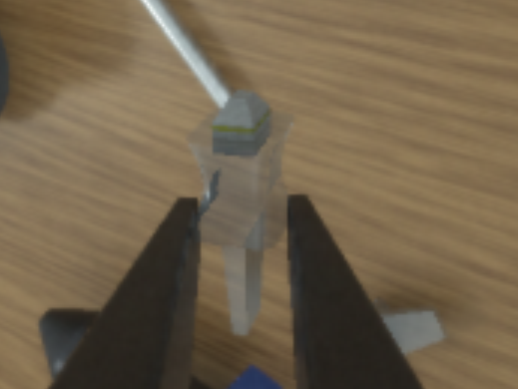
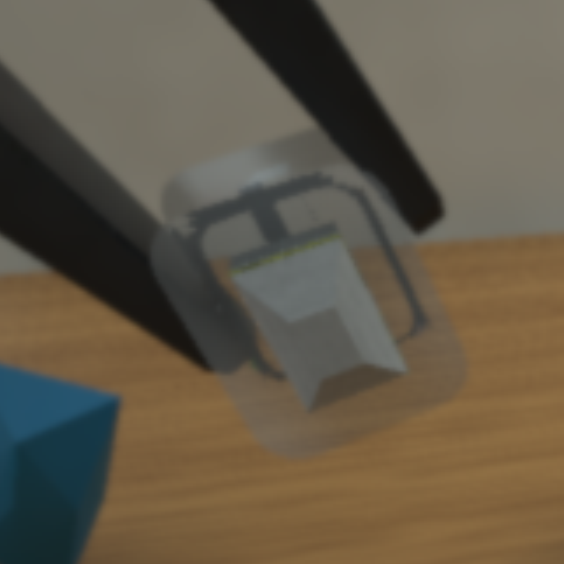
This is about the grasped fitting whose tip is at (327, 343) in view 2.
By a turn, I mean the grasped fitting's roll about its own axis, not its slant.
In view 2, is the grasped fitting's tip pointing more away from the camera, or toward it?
toward
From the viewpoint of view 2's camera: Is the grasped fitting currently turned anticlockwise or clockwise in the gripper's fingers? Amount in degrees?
16° clockwise
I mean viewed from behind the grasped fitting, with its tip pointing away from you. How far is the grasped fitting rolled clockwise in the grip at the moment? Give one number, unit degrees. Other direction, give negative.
-16
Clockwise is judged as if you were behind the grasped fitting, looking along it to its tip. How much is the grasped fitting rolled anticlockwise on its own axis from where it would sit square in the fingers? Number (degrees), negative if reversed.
+16
